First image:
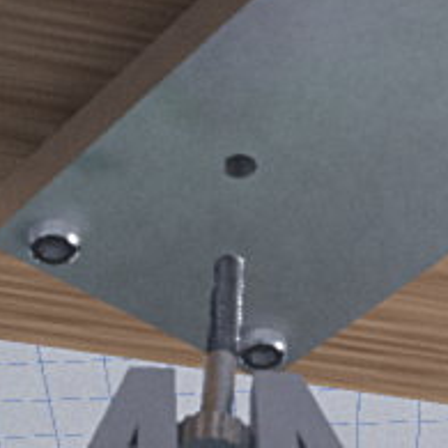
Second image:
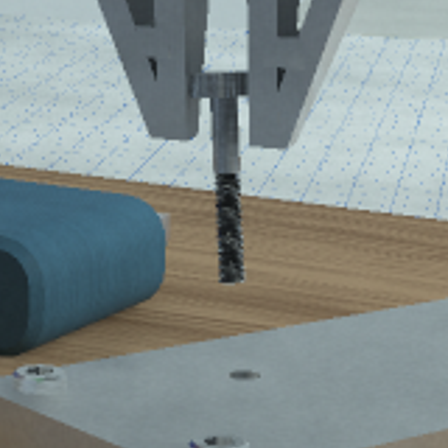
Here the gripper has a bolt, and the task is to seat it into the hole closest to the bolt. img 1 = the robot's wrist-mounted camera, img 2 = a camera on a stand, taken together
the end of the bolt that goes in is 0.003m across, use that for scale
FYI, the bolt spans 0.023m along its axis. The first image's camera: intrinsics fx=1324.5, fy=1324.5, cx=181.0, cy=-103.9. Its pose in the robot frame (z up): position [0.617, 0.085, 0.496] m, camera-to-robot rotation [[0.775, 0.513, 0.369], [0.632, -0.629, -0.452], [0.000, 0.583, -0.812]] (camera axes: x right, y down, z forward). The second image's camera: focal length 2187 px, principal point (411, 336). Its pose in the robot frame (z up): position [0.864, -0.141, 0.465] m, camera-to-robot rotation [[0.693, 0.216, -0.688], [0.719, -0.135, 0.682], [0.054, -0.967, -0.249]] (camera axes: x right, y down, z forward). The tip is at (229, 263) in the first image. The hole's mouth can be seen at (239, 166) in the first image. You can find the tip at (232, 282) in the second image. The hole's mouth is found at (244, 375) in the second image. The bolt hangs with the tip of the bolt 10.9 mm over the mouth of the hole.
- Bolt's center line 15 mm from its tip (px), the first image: (218, 389)
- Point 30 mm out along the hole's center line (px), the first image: (251, 427)
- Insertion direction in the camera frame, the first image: [0.00, -0.58, 0.81]
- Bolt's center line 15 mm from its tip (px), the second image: (225, 143)
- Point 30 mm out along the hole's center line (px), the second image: (254, 104)
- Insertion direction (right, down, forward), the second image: [-0.05, 0.97, 0.25]
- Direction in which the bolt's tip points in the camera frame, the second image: [0.03, 0.99, 0.16]
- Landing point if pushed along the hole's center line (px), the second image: (228, 379)
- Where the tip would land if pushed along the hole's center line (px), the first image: (226, 179)
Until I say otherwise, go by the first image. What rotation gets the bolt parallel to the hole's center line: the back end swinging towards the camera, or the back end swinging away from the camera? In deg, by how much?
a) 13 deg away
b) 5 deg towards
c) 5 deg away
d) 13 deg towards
c
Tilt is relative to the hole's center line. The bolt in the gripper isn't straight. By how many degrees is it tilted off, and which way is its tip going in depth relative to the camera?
5°, tip away from the camera
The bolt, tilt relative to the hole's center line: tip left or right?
Right
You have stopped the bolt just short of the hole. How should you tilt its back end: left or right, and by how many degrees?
Right, 5°
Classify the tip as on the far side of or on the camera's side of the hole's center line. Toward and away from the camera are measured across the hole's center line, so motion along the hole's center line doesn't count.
Far side
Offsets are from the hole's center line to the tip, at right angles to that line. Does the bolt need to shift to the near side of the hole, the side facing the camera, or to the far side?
near
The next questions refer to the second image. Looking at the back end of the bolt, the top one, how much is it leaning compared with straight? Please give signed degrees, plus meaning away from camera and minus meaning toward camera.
+6°
